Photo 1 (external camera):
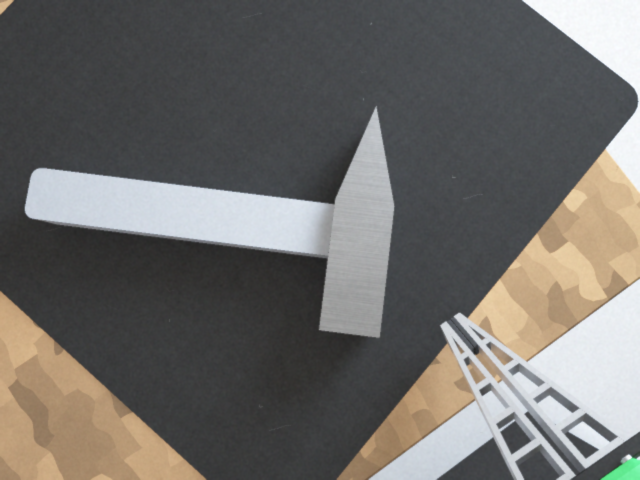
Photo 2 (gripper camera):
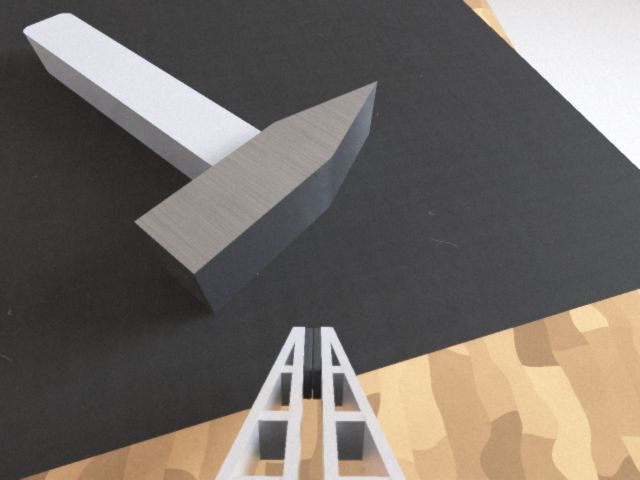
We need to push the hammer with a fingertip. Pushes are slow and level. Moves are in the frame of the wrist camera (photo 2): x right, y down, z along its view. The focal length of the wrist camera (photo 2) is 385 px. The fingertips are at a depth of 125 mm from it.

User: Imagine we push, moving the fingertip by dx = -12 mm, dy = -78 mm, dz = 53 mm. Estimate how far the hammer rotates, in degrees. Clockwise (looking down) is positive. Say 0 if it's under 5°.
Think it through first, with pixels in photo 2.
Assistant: The push goes from [312, 341] to [289, 142].
In photo 2, it goes mostly up.
The center of mass is at [257, 183].
The push's line passes right of the center of mass.
Pushing up, right of the center of mass, turns it counterclockwise.
Answer: -20
